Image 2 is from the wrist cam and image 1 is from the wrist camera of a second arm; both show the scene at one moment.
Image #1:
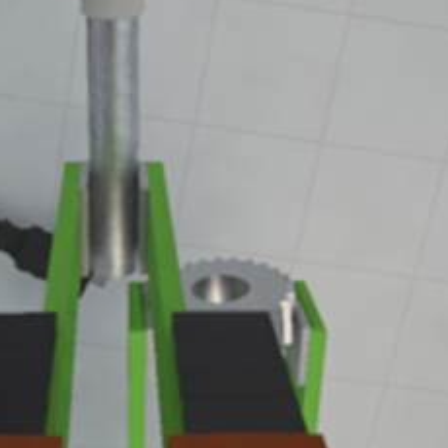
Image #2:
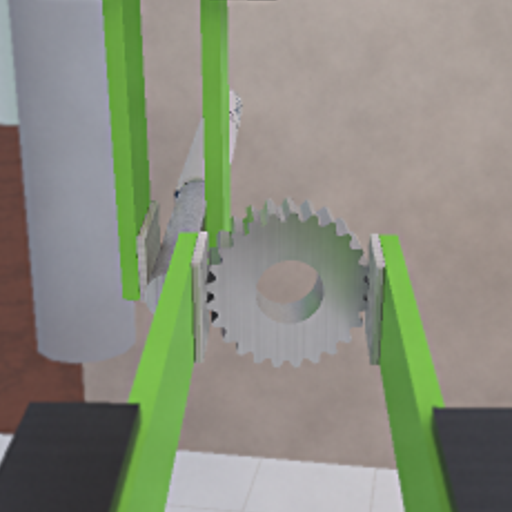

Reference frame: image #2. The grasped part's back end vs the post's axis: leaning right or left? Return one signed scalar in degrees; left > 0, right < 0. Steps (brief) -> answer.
Leading end at (285, 273)
10 mm back along its center line: (289, 293)
If it were straight, that would be at (284, 296)
The difference has a component of 4.5 px right
At about 5.41 px/mm, that's 4.5 / 5.41 = 0.8 mm
Its back end leans asin(0.8 / 10) = 5° that way, so its leading end points left
Answer: -5
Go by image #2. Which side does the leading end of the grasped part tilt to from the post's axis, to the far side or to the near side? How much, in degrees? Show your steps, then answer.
Leading end at (285, 273)
10 mm back along its center line: (289, 293)
If it were straight, that would be at (284, 296)
The difference has a component of 3.8 px to the near side
At about 4.88 px/mm, that's 3.8 / 4.88 = 0.8 mm
Its back end leans asin(0.8 / 10) = 5° that way, so its leading end points to the far side
Answer: Far side, 5°
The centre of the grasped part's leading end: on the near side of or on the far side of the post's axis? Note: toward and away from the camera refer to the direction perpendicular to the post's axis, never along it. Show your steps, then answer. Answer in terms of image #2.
Image #2: leading end at (285, 273), post at (171, 297)
Image #1: leading end at (220, 288), post at (114, 265)
Let g be the gap along the axis, d the offset away from image #2's camera, and s the offset to the right in image #2
s ≈ 21.5 mm
In image #2 it looks -10.3 mm out along the axis: 0.46 g + 0.88 d - 0.11 s = -10.3
In image #1 it looks 4.9 mm out along the axis: 0.88 g - 0.48 d - 0.07 s = 4.9
Solving: g = 1.8 mm, d = -10.0 mm
Answer: Near side
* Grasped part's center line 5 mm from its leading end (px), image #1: (221, 309)
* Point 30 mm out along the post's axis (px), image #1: (114, 379)
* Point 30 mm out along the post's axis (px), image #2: (148, 377)
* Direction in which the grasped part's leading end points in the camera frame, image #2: [-0.09, -0.33, 0.94]
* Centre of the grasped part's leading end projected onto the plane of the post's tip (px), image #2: (285, 269)
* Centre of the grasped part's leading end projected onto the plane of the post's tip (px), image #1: (220, 280)
